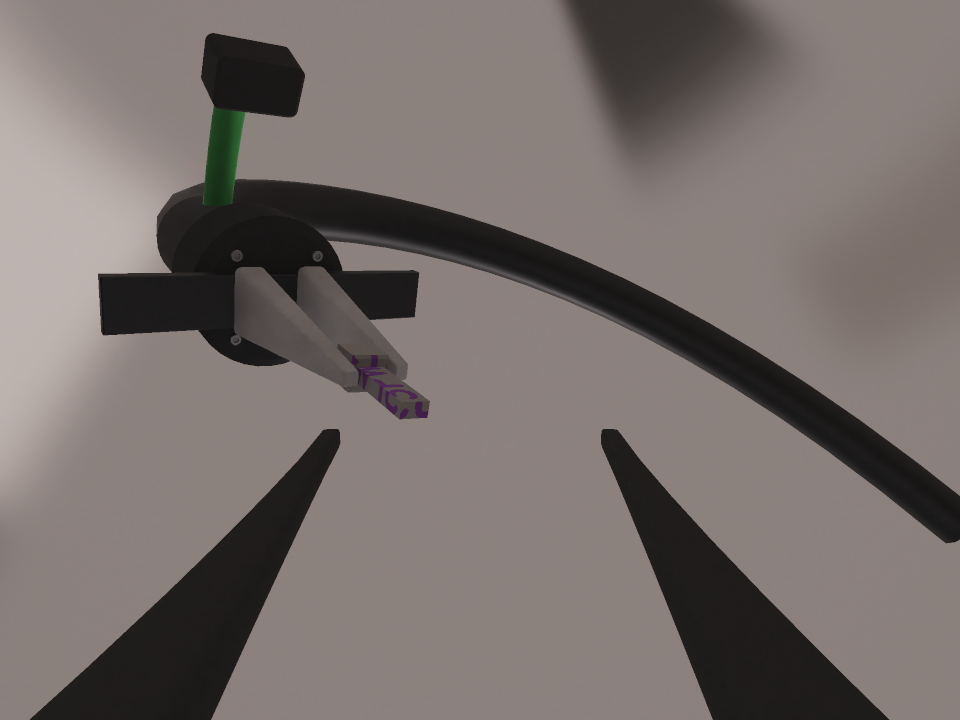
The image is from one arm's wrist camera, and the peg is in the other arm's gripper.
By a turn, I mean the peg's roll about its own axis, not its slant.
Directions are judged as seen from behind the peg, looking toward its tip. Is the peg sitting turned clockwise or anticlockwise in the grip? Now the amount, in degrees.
4° anticlockwise
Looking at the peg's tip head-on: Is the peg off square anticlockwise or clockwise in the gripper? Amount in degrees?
4° clockwise
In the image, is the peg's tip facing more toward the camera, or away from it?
Toward
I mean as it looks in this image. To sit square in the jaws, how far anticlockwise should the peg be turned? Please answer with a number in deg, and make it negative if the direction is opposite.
4
